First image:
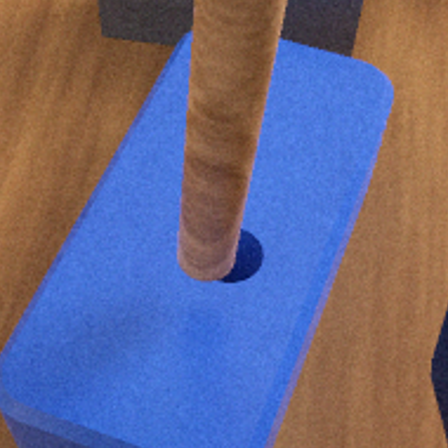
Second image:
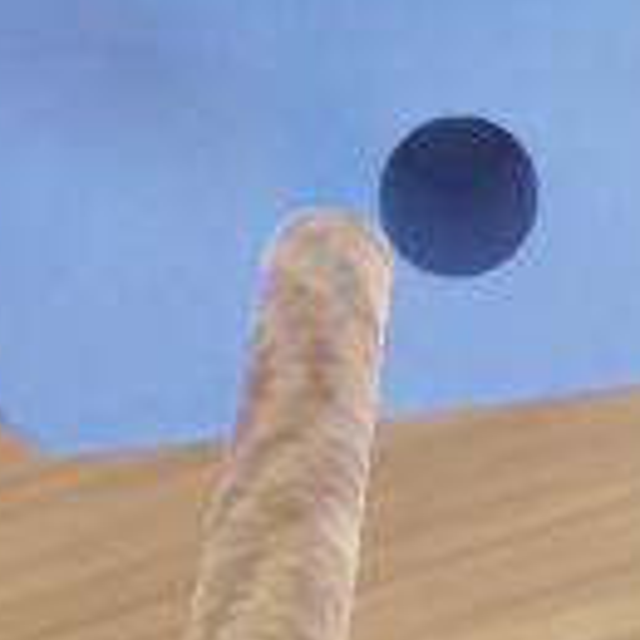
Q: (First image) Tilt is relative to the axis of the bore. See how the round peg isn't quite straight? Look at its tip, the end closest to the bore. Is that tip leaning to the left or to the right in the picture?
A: Left

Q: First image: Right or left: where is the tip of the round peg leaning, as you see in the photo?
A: left

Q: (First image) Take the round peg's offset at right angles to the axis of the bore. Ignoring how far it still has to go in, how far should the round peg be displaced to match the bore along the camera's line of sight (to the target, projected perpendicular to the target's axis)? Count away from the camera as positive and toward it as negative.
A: +7 mm

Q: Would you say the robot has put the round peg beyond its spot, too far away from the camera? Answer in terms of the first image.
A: No

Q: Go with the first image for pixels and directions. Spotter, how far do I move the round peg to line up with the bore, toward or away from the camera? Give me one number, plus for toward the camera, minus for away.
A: -7 mm

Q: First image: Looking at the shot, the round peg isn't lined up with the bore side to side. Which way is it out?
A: Left

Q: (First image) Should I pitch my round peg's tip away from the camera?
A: No.

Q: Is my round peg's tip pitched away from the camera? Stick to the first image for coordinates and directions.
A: Yes.

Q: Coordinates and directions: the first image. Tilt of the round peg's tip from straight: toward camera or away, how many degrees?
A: Away, 6°
